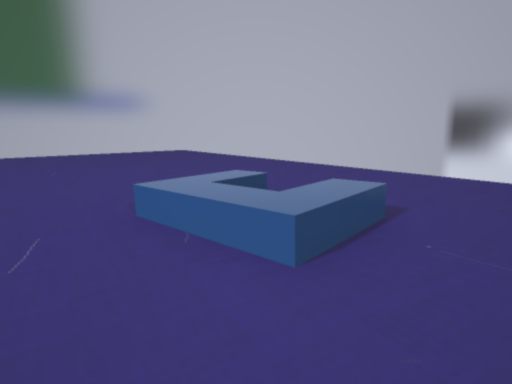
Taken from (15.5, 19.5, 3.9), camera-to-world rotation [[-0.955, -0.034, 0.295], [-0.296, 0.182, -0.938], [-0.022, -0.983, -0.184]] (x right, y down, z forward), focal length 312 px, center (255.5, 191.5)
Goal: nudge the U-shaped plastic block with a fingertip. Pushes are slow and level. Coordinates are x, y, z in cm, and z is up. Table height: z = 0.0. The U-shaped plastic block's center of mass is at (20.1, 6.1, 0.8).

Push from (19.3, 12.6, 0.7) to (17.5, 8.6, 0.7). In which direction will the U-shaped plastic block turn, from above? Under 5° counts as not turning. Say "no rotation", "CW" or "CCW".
CCW
